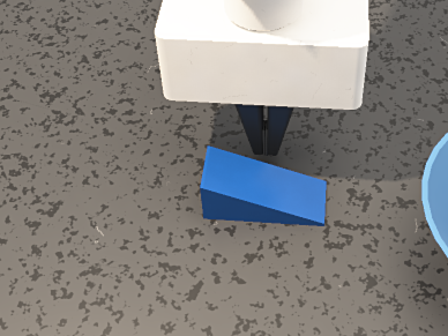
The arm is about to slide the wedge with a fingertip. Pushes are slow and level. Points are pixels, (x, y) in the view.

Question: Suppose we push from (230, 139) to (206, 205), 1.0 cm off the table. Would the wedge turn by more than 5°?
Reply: Yes.
